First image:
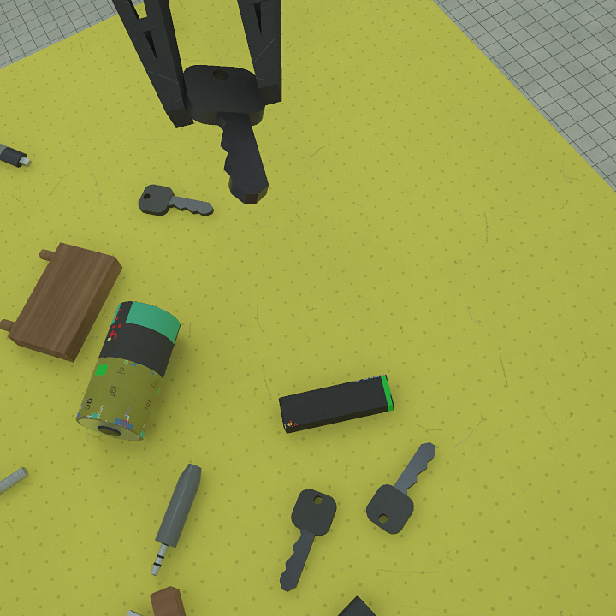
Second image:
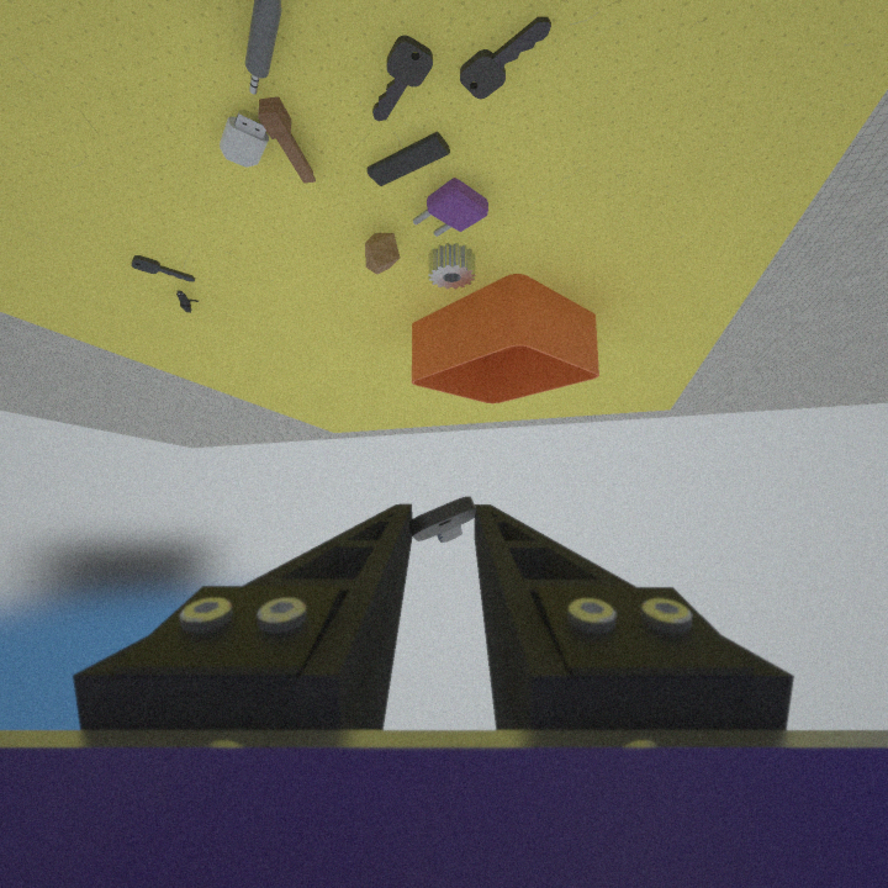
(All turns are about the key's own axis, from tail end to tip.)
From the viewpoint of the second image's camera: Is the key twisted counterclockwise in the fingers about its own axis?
Yes
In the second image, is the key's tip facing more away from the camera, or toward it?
Away
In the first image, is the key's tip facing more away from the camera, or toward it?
Toward
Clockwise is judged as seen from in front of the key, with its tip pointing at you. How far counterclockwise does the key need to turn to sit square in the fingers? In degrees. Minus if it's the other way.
23
